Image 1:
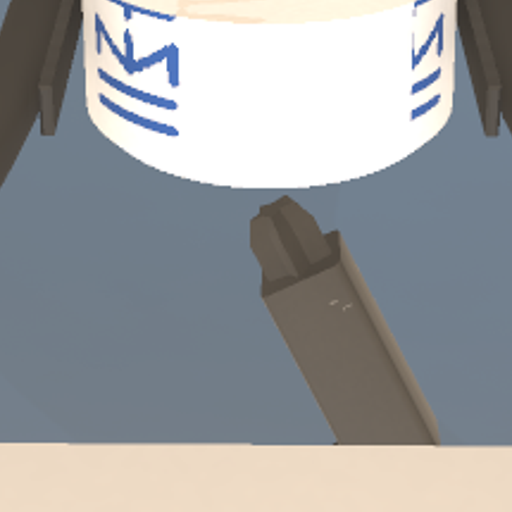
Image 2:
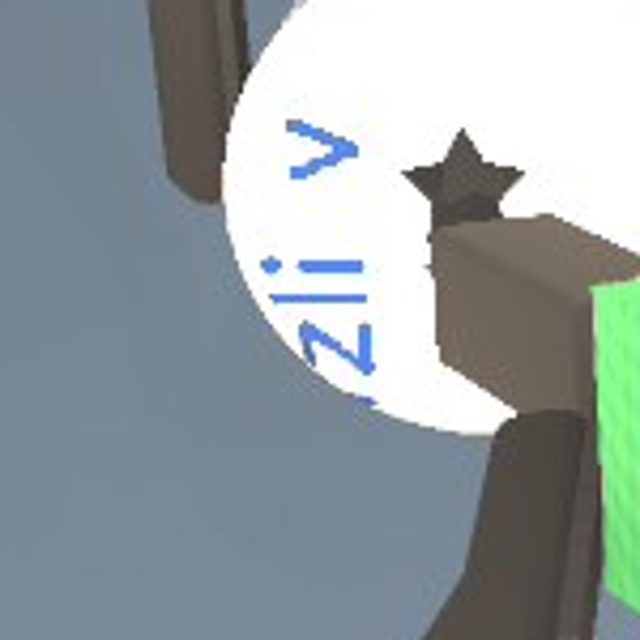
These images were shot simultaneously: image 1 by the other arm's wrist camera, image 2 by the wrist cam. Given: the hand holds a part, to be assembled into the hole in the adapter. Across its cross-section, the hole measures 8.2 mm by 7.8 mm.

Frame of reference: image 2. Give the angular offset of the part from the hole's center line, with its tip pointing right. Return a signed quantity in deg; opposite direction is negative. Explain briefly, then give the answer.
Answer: Tip at [464, 269]
20 mm back along its center line: [580, 334]
If it were straight, that would be at [428, 390]
The difference has a component of 128.6 px right
At about 16.88 px/mm, that's 128.6 / 16.88 = 7.6 mm
Its back end leans asin(7.6 / 20) = 22° that way, so its tip points left
=> -22

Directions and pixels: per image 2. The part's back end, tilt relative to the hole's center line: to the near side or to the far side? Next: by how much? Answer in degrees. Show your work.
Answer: Tip at [464, 269]
20 mm back along its center line: [580, 334]
If it were straight, that would be at [428, 390]
The difference has a component of 82.8 px to the near side
At about 15.49 px/mm, that's 82.8 / 15.49 = 5.3 mm
Its back end leans asin(5.3 / 20) = 15° that way, so its tip points to the far side
=> near side, 15°

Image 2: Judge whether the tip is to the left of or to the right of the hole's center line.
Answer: right

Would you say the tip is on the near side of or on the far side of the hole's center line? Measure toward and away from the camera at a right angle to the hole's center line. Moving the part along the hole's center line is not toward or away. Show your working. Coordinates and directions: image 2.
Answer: Image 2: tip at [464, 269], hole at [464, 190]
Image 1: tip at [271, 208], hole at [261, 115]
Let g be the gap along the axis, d the offset away from image 2's camera, and s the offset to the right in image 2
s ≈ 1.6 mm
In image 2 it looks 5.0 mm out along the axis: 0.35 g + 0.94 d - 0.01 s = 5.0
In image 1 it looks 9.4 mm out along the axis: 0.9 g - 0.41 d - 0.14 s = 9.4
Solving: g = 11.2 mm, d = 1.2 mm
=> far side

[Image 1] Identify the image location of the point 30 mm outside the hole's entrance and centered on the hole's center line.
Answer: [261, 374]

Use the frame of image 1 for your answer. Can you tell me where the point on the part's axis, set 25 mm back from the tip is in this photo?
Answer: [378, 411]

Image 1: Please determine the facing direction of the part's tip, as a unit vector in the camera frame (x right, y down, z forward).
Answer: [-0.45, -0.88, -0.13]

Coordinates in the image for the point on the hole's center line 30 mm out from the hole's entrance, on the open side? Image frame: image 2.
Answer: [411, 356]

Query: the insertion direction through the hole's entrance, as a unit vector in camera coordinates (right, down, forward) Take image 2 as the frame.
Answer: [0.04, -0.37, 0.93]

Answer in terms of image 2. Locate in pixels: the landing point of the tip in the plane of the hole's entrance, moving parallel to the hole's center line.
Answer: [481, 212]

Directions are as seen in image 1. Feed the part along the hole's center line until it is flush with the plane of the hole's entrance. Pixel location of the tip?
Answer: [271, 108]

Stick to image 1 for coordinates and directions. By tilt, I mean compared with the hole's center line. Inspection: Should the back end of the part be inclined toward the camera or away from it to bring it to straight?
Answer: The back end should be inclined 8° away from the camera.

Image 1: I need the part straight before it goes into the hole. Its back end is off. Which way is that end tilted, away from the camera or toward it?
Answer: Toward the camera.
